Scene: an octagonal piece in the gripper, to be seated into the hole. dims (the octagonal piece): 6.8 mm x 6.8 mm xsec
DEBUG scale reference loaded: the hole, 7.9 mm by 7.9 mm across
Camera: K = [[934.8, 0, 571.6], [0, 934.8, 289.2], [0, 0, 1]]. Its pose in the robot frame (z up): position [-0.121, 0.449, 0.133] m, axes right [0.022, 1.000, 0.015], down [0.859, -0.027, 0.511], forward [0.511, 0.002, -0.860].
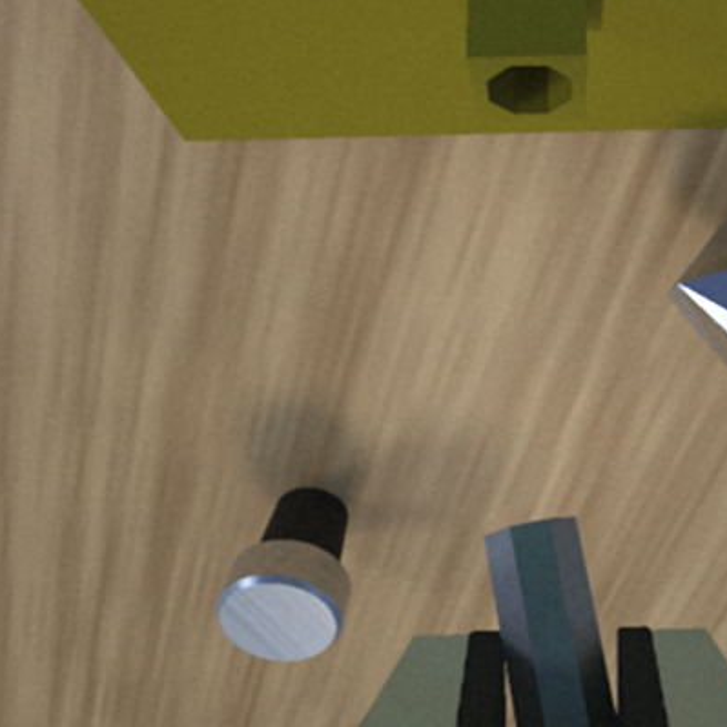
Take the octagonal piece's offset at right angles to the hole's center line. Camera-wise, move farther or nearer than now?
Farther
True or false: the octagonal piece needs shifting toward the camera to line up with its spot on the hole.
False
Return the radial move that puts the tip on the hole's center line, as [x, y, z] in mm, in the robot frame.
[2.0, 0.1, -1.5]
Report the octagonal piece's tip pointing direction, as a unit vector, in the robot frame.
[-0.60, -0.18, -0.78]
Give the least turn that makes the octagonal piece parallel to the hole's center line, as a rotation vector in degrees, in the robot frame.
[8, 0, -6]
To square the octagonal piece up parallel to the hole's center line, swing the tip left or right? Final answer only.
right
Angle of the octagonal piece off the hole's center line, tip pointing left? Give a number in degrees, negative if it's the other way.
10.4
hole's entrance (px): (529, 90)
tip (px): (530, 528)
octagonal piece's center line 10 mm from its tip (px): (557, 670)
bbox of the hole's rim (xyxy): [486, 65, 572, 114]
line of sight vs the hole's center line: 56.2°
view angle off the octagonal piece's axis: 82.5°
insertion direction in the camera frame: [-0.02, -0.93, 0.37]
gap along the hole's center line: 40 mm
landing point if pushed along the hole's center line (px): (526, 75)
